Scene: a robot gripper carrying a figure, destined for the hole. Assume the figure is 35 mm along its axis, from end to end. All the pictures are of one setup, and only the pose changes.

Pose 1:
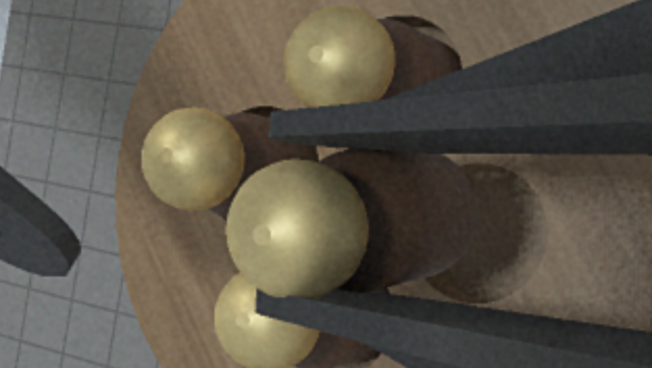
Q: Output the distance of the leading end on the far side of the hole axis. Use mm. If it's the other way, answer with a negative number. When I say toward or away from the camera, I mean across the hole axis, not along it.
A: 0.3

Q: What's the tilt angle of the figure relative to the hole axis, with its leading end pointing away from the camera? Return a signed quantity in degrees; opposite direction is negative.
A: -2
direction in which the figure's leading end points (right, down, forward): [0.57, -0.09, 0.82]

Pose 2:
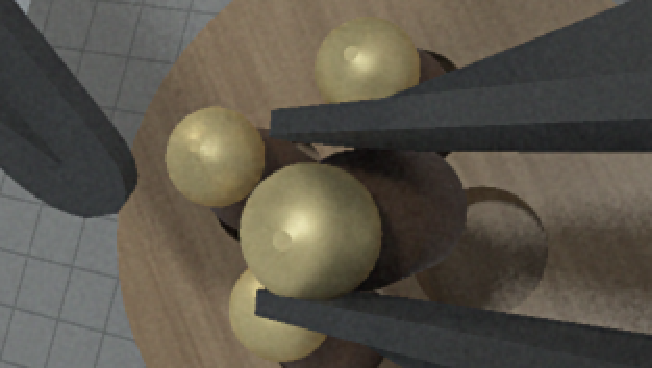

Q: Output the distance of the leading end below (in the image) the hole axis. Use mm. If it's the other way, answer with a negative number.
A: -0.2

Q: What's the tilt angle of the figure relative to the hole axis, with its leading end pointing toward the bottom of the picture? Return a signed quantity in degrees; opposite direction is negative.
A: -16
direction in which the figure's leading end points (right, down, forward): [0.49, -0.12, 0.87]

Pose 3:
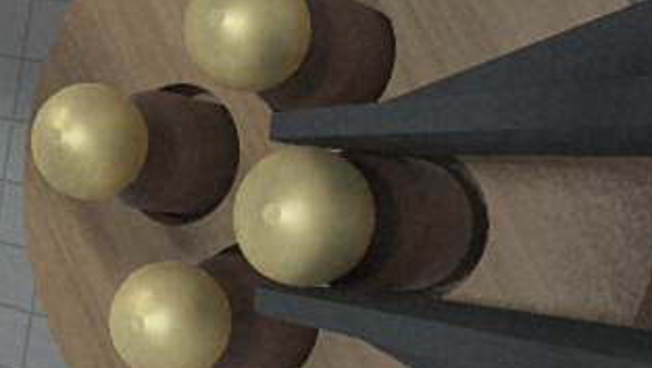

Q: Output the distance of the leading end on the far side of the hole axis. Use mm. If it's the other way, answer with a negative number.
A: 0.0

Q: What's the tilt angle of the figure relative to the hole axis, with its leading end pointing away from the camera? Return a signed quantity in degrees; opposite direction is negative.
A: 0
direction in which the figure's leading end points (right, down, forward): [0.53, 0.00, 0.85]

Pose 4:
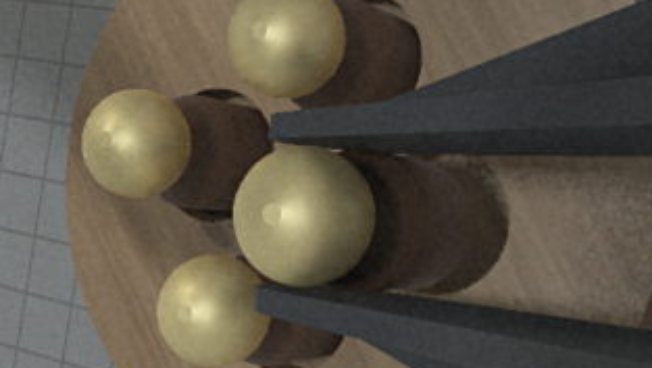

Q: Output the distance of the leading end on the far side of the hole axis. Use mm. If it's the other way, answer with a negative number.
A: -0.9

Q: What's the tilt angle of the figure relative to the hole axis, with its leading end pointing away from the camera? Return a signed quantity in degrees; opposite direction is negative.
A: 0
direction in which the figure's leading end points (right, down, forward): [0.53, 0.00, 0.85]

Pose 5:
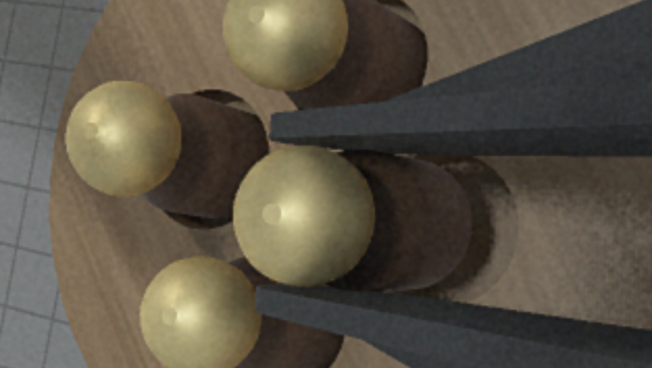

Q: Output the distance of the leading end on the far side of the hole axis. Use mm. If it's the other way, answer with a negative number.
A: 2.5
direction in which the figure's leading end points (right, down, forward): [0.53, 0.00, 0.85]
